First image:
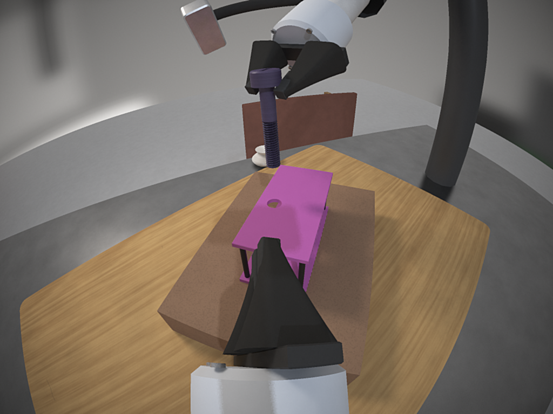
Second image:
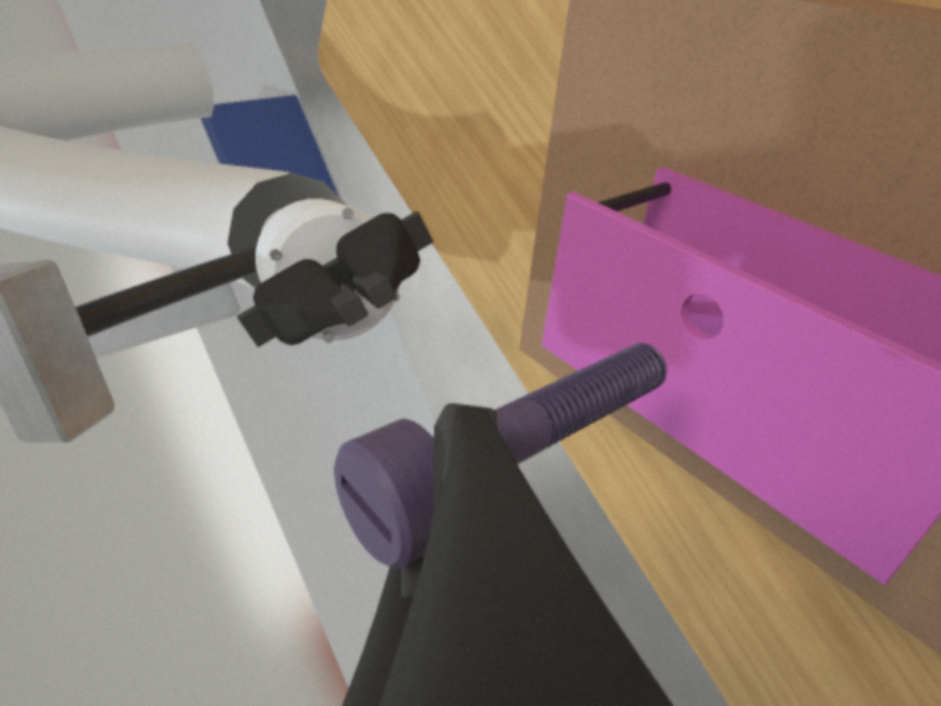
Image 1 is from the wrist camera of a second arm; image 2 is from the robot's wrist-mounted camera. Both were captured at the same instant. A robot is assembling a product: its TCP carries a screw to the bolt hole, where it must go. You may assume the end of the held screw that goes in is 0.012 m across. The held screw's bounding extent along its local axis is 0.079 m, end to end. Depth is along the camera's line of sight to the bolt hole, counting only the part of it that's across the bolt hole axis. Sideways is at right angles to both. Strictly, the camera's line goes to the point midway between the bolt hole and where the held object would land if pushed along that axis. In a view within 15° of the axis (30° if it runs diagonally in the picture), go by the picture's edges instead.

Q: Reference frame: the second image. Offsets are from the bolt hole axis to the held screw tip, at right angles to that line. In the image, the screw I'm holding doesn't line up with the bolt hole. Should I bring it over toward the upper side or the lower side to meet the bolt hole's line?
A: upper

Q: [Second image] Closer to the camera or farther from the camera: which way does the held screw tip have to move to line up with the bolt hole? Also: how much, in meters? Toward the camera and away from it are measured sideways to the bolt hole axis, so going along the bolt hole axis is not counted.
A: Farther, 0.0059 m

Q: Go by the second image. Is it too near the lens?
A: Yes

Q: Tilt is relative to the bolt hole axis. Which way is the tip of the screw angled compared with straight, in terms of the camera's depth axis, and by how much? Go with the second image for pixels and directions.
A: Away from the camera, 3°

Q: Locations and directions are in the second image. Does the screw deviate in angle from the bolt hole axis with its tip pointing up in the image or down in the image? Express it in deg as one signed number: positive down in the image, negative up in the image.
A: +1

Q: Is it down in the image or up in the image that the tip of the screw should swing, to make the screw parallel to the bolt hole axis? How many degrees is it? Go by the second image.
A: Up, 1°
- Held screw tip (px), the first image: [273, 165]
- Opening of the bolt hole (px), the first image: [274, 203]
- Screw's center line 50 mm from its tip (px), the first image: [268, 106]
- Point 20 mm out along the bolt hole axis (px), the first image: [273, 184]
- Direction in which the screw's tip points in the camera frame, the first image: [0.07, 0.80, 0.60]
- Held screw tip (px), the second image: [646, 365]
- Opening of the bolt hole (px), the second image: [701, 316]
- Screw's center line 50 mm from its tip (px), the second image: [492, 443]
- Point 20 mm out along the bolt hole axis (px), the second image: [657, 339]
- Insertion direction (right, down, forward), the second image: [0.77, -0.33, 0.54]
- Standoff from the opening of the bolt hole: 0.0344 m
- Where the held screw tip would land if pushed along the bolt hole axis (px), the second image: [726, 321]
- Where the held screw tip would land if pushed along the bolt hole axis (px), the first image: [274, 198]

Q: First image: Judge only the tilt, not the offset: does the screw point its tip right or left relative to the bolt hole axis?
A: Right

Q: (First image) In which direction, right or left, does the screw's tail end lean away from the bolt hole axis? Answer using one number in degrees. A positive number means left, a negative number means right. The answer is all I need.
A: +3
